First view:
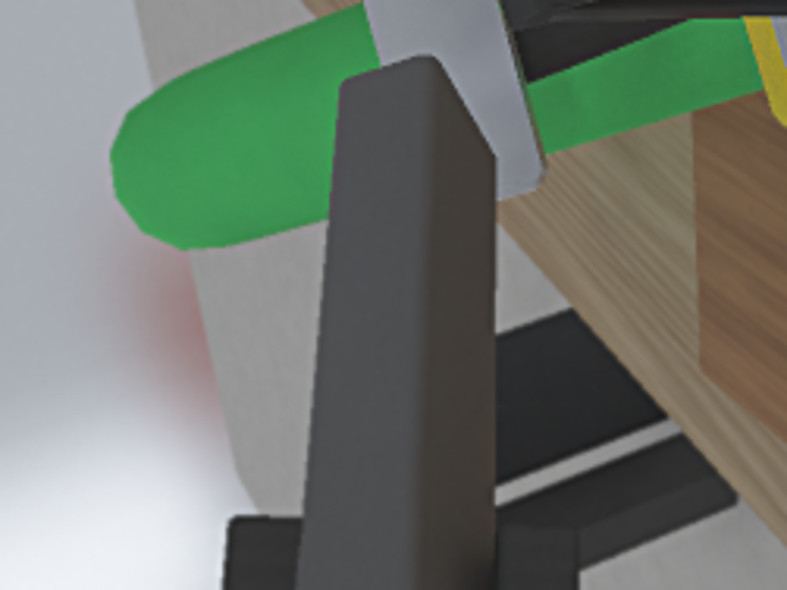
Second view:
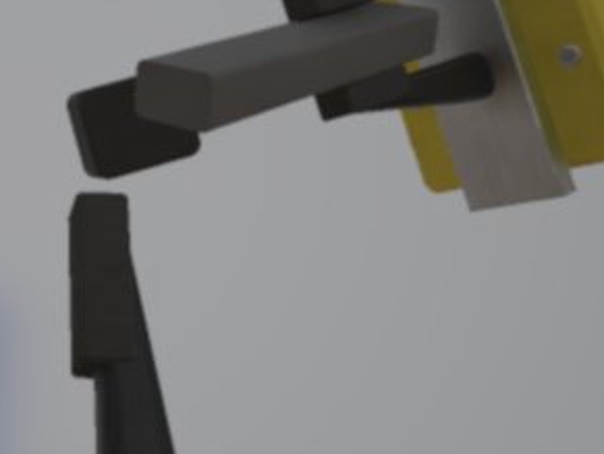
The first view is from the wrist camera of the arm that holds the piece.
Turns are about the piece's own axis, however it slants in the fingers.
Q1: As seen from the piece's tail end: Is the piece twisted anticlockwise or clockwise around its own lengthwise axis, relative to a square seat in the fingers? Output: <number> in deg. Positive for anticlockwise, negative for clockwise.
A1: 27

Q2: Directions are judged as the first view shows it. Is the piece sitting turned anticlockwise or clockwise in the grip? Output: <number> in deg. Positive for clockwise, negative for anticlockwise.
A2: -27

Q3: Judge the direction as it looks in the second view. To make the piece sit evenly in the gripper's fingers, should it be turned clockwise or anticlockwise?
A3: Anticlockwise
